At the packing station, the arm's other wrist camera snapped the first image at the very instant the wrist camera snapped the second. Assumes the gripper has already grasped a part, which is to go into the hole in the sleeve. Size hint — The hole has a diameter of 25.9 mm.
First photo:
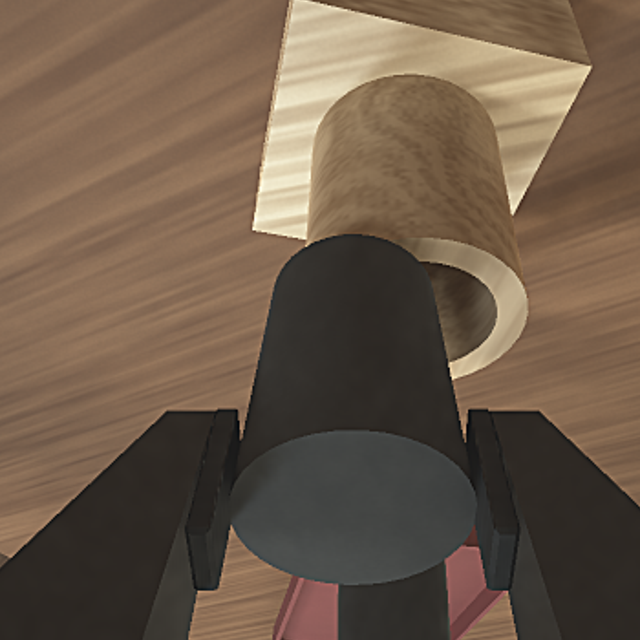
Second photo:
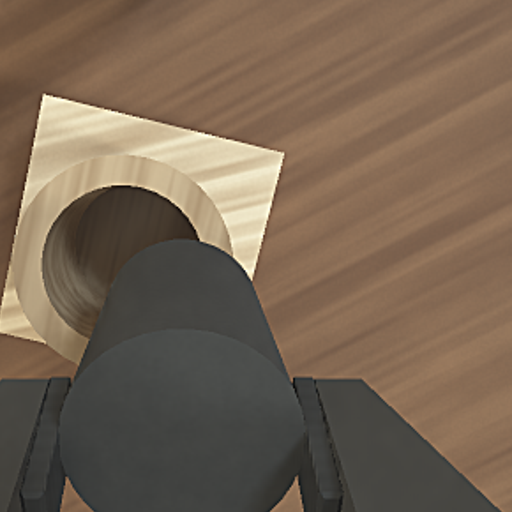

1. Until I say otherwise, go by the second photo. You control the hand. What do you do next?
Swing the part's tail end 11 degrees toward the top of the picture, pivoting on its tip. Move the part 9 mm to the left and 7 mm toward the top of the picture. Then guide it straight in.
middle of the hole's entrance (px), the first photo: (413,319)
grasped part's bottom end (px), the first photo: (353,302)
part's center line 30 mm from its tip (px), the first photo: (353,458)
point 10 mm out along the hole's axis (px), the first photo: (416,371)
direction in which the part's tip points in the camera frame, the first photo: [0.00, -0.63, 0.78]
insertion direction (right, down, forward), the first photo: [0.01, -0.77, 0.64]
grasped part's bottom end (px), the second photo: (182,311)
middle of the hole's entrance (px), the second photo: (123,267)
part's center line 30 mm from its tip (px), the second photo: (181,406)
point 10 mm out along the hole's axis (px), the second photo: (117,276)
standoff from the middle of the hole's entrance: 2 mm
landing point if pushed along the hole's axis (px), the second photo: (182,309)
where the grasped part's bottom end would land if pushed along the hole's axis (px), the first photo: (353,290)
